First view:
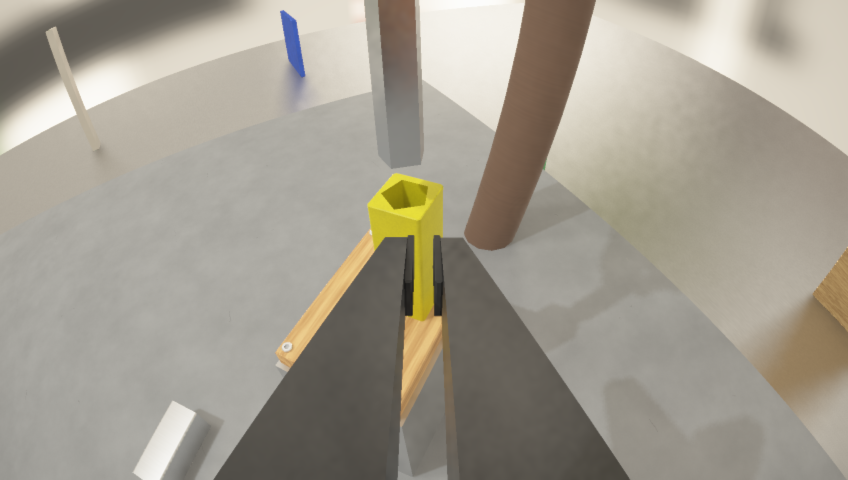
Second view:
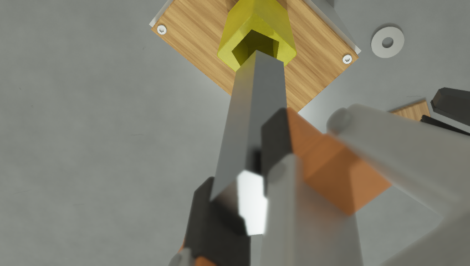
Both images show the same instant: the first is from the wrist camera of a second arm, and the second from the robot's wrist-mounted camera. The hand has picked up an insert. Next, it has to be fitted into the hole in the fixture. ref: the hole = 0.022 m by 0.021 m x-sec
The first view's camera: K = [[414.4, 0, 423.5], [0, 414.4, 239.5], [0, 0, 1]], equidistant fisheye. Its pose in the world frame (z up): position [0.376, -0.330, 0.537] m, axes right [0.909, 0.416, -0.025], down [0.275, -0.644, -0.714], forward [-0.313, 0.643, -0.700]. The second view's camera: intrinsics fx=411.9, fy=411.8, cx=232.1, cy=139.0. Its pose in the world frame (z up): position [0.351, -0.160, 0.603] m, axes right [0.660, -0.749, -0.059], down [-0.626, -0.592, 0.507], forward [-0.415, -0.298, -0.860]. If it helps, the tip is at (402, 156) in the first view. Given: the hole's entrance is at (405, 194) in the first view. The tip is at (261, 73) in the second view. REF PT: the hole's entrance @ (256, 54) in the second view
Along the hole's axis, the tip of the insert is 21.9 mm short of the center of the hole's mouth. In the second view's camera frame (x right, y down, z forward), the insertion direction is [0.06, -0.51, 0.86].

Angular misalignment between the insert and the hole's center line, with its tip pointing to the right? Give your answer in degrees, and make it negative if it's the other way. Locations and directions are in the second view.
1.2
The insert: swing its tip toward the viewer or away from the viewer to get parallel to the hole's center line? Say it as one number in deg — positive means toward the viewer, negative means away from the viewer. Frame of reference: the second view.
0.3
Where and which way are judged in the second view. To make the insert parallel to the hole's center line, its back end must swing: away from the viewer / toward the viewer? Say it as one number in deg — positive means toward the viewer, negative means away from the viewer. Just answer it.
-0.3
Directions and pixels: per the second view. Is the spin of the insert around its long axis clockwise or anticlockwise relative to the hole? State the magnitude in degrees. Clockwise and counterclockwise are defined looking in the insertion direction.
Anticlockwise, 0.4°
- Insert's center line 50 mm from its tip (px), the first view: (395, 39)
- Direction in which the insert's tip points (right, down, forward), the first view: [0.03, 0.73, 0.68]
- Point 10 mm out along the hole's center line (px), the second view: (256, 61)
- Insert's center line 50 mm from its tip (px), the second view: (257, 133)
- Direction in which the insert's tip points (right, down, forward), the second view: [0.08, -0.50, 0.86]
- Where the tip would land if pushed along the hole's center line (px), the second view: (261, 55)
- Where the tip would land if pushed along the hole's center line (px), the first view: (405, 197)
